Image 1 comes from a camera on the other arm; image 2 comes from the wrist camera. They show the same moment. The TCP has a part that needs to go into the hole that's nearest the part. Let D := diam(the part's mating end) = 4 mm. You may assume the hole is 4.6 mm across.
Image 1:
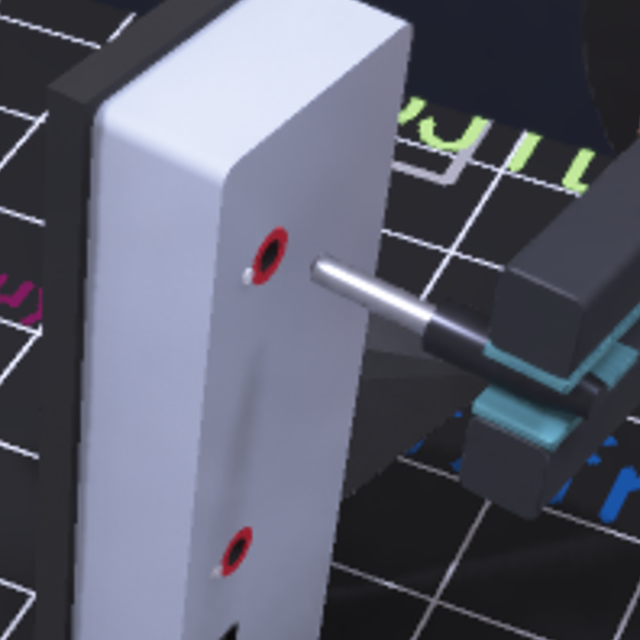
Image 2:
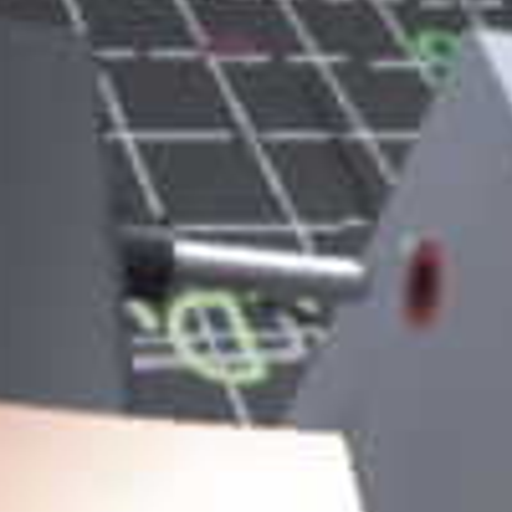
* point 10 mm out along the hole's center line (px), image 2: [318, 275]
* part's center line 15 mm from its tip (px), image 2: [198, 265]
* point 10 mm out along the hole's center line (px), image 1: [335, 288]
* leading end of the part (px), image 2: [365, 283]
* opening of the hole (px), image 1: [269, 256]
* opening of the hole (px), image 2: [423, 285]
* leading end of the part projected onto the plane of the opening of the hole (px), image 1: [275, 246]
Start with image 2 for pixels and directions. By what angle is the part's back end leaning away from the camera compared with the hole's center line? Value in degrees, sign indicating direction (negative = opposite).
0
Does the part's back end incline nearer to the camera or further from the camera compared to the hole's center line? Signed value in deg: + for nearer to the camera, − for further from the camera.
0
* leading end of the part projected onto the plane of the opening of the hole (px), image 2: [429, 289]
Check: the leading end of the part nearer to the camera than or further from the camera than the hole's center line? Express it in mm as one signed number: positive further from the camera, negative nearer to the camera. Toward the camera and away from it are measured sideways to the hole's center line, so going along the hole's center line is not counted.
-1.5
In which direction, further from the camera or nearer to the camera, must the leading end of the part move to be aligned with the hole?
further
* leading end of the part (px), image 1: [315, 266]
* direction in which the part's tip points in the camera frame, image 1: [-0.80, -0.46, 0.38]
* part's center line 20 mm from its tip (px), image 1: [451, 331]
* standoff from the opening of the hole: 6.2 mm
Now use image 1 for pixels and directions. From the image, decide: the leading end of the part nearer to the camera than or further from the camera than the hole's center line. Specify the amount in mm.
further, 0.4 mm
